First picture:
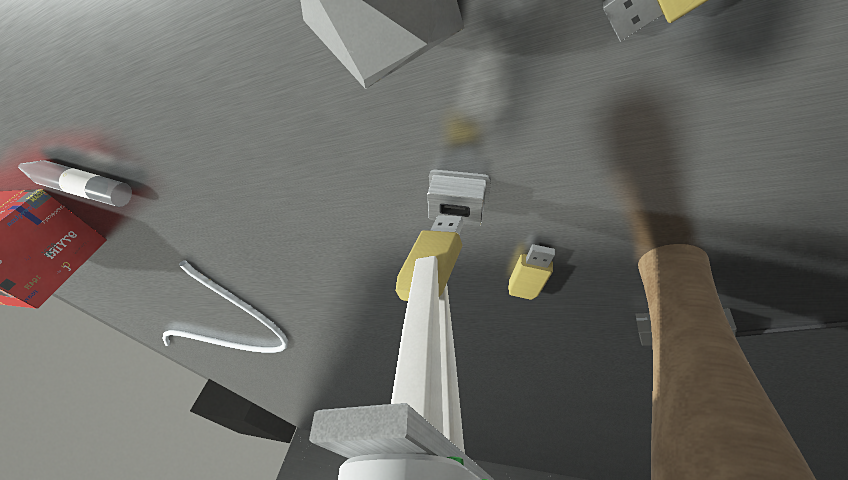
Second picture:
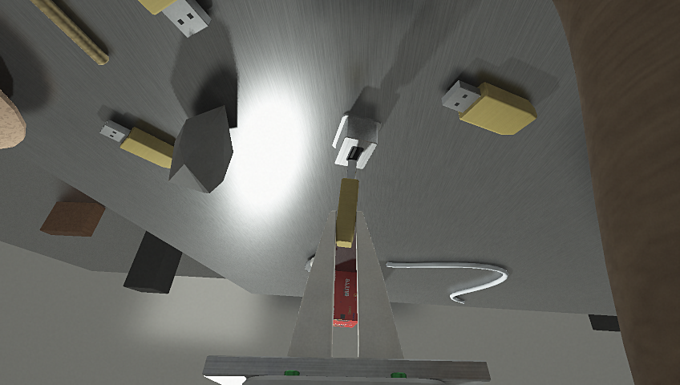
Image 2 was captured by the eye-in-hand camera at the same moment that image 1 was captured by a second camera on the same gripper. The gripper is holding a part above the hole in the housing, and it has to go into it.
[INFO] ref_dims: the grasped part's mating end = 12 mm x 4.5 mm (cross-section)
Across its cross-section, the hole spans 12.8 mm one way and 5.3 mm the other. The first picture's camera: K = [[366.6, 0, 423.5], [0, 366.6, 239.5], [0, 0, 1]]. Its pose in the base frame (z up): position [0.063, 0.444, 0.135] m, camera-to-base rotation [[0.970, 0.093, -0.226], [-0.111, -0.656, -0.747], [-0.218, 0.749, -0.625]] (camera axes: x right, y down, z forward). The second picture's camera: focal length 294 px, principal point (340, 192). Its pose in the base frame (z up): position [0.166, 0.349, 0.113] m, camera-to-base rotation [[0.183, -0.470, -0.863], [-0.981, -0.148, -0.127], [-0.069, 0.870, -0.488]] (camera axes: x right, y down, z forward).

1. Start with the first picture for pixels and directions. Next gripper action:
Swing the part's back end 9° right, pivoting on its tip. Twist it 15° clockwise, as seen from its back end. Shift the part 1 mm right and 1 mm away from the camera. Then guide it straight in.
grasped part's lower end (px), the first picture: (450, 219)
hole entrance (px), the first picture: (454, 210)
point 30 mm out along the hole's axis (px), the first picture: (442, 260)
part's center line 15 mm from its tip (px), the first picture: (439, 242)
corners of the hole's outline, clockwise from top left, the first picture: (441, 204), (468, 207), (467, 215), (441, 212)
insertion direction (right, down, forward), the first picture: [0.22, -0.75, 0.63]
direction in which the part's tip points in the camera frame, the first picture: [0.37, -0.71, 0.60]
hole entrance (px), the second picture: (354, 154)
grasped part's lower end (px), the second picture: (352, 164)
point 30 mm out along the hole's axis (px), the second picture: (352, 202)
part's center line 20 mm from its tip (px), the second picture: (348, 199)
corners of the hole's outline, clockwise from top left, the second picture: (353, 146), (362, 148), (355, 161), (347, 159)
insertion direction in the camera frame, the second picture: [0.07, -0.87, 0.49]
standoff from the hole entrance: 7 mm
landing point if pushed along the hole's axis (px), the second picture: (353, 154)
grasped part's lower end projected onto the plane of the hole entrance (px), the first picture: (453, 209)
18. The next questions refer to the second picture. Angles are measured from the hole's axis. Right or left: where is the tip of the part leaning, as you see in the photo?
right
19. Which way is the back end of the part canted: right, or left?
It's canted left.
